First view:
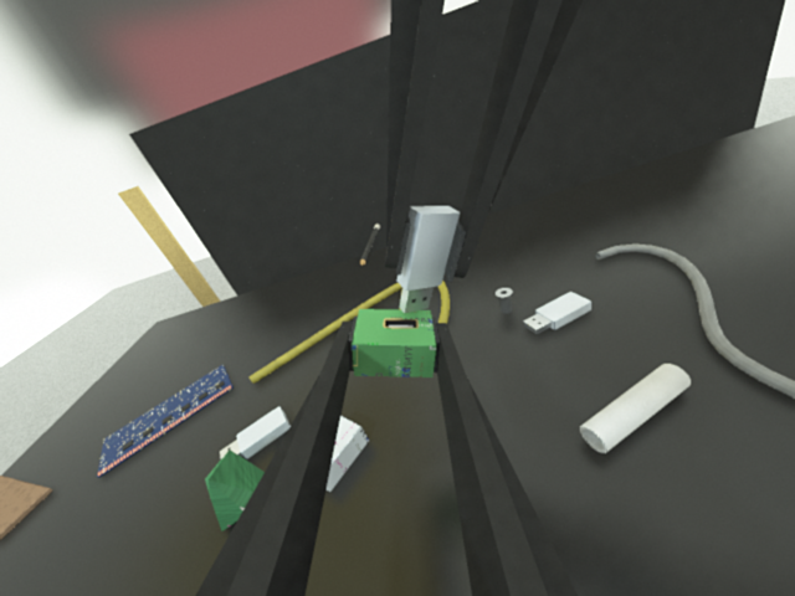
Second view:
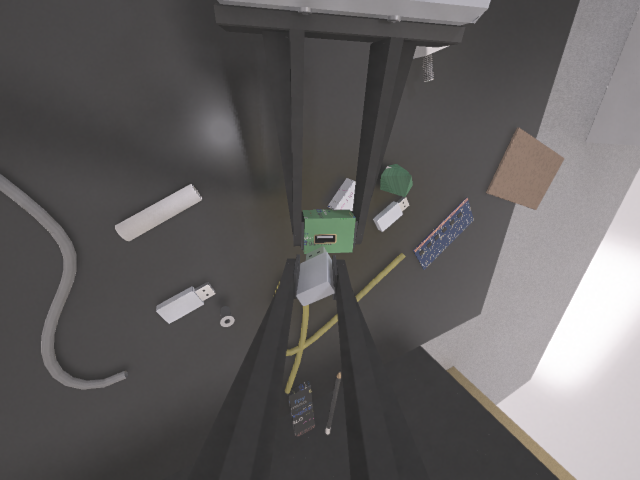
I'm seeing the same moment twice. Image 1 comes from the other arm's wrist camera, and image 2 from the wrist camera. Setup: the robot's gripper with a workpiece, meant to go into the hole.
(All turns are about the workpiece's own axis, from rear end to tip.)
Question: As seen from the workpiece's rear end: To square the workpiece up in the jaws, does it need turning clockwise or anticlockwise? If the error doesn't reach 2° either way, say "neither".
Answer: clockwise

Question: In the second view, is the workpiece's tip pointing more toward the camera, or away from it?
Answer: away

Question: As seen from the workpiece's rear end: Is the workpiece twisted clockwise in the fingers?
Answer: no

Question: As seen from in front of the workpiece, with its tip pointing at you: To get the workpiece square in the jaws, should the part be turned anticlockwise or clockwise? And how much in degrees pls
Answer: 29° anticlockwise
